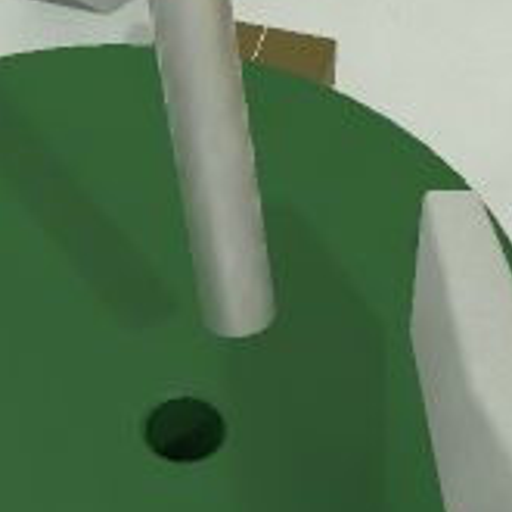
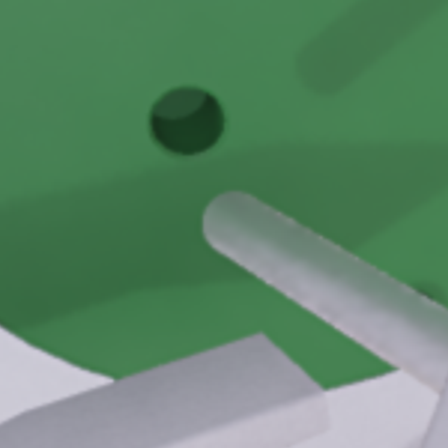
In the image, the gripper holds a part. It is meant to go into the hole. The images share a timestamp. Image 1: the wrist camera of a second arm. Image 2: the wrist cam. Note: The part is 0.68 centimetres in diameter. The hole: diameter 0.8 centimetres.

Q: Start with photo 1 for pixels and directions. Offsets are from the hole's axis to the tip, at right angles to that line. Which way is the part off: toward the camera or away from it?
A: Away from the camera, 1.3 mm.
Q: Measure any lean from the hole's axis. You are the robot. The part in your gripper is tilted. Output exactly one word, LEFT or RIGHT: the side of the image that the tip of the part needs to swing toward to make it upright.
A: LEFT
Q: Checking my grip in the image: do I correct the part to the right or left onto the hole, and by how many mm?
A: Left, 5.4 mm
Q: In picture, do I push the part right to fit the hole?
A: No
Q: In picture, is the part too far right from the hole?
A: Yes
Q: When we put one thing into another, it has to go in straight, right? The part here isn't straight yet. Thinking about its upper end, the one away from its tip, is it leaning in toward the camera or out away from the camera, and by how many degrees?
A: Out away from the camera, 13 degrees.
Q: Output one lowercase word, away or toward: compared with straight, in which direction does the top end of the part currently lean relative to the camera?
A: away
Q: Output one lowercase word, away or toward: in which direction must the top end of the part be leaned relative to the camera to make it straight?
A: toward
